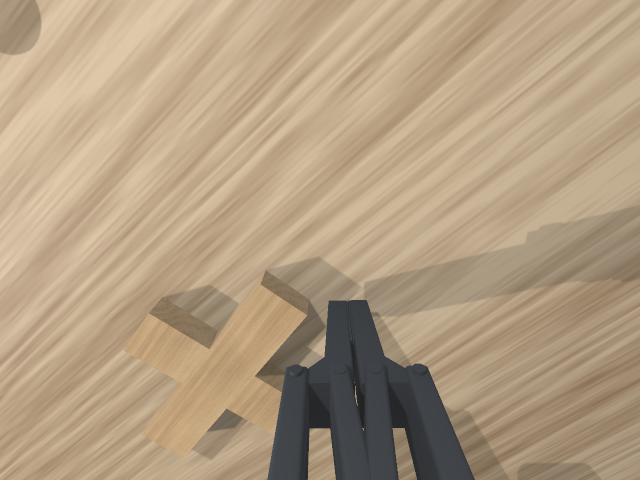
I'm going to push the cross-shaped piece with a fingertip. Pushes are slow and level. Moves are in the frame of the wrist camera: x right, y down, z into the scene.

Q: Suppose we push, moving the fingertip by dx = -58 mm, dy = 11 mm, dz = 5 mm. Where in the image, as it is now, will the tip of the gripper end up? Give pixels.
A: (231, 337)

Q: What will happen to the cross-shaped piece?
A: It slides, and turns counterclockwise by about 30° (seen from above).
